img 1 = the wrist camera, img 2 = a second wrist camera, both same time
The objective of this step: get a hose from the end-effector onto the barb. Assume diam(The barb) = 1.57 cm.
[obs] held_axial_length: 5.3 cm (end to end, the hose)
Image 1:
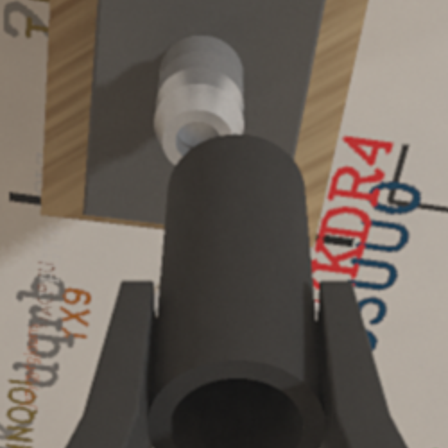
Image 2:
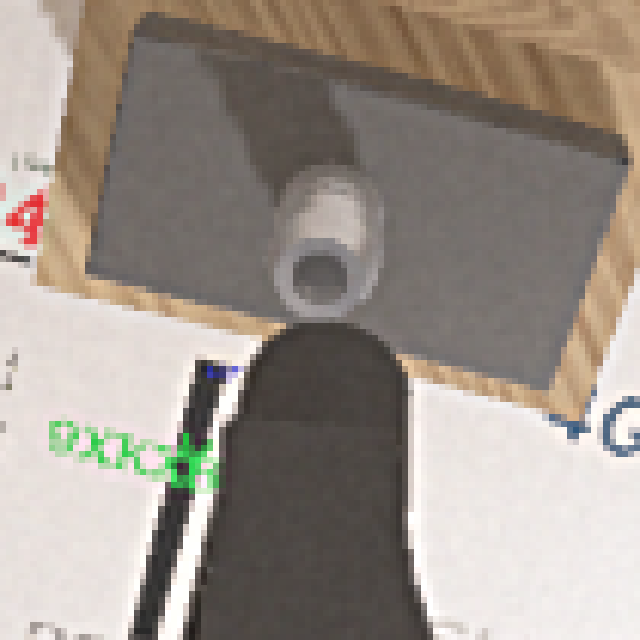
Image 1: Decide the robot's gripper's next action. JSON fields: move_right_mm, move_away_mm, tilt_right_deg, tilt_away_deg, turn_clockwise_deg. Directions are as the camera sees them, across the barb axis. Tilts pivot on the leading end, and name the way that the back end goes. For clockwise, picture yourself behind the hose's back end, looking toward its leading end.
{"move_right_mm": -6.5, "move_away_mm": 3.1, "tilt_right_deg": 0, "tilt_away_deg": 0, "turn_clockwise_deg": 0}
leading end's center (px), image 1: (236,194)
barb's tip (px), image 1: (198,142)
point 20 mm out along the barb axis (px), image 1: (194,204)
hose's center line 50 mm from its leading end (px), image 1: (236,410)
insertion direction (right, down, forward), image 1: [0.00, -0.64, 0.77]
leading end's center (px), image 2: (326,398)
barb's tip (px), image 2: (320,278)
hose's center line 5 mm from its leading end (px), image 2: (323,417)
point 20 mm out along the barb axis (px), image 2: (309,342)
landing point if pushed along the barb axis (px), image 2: (336,324)
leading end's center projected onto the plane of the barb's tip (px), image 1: (236,127)
